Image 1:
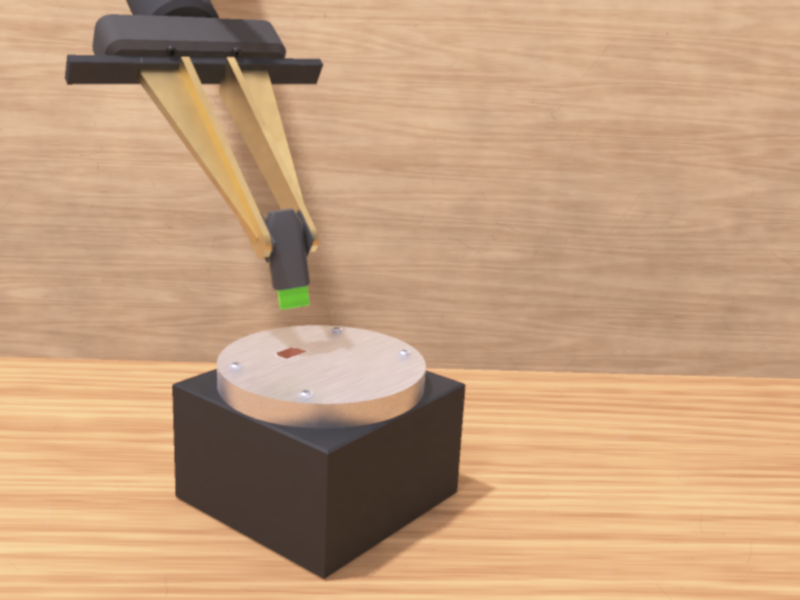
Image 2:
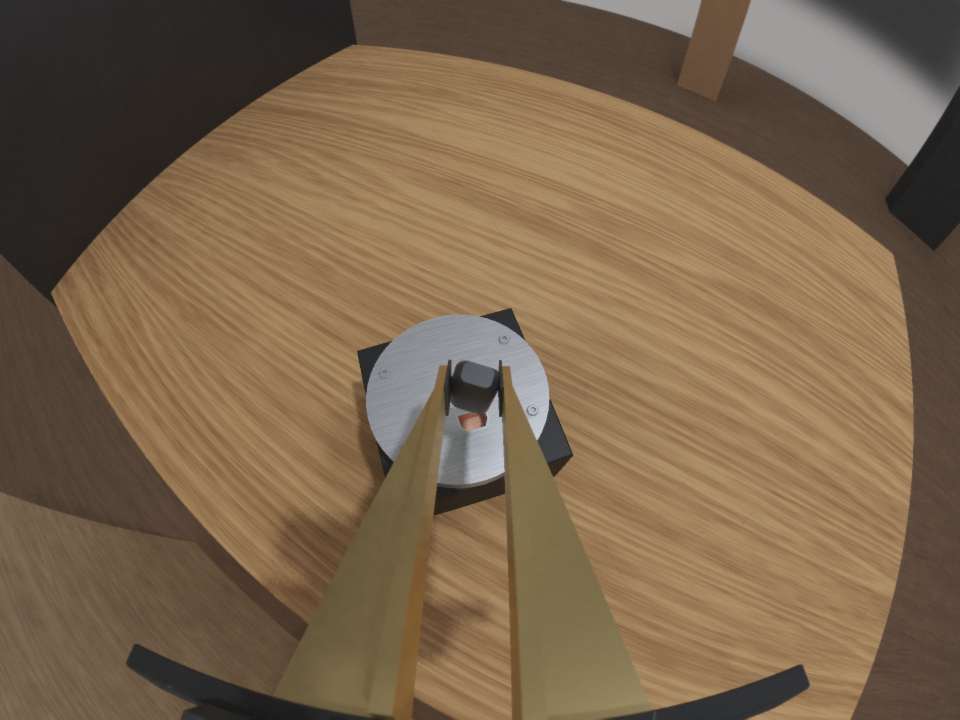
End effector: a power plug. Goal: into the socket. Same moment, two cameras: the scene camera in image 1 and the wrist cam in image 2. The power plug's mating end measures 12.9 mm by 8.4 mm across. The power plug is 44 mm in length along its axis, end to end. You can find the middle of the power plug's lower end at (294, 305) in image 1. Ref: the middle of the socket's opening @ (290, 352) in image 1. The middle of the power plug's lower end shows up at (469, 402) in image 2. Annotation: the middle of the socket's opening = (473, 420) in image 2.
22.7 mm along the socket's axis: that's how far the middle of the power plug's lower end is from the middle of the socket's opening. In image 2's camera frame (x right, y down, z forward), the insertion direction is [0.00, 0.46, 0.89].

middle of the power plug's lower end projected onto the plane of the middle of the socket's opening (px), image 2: (470, 419)
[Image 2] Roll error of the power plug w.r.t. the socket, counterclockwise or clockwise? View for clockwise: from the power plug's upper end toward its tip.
clockwise
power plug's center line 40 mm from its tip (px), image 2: (476, 377)
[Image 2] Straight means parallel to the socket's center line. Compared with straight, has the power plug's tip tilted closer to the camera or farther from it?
Farther from the camera.
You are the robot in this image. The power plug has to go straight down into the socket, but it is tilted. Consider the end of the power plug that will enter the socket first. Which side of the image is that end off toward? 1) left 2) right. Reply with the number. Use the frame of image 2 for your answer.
1
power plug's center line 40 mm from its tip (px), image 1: (282, 218)
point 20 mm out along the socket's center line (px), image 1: (290, 311)
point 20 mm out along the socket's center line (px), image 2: (473, 405)
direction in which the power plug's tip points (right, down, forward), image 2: [-0.08, 0.32, 0.94]
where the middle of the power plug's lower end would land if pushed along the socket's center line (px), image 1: (293, 352)
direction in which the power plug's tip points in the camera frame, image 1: [0.11, 0.97, 0.23]
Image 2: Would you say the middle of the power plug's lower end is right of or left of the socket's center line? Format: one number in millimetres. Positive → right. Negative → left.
-1
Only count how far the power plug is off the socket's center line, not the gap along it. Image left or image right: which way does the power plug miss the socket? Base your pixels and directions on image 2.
Image left
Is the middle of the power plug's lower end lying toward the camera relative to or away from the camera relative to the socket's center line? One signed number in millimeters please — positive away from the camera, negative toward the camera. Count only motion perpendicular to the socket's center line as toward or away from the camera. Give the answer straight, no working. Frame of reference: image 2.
1
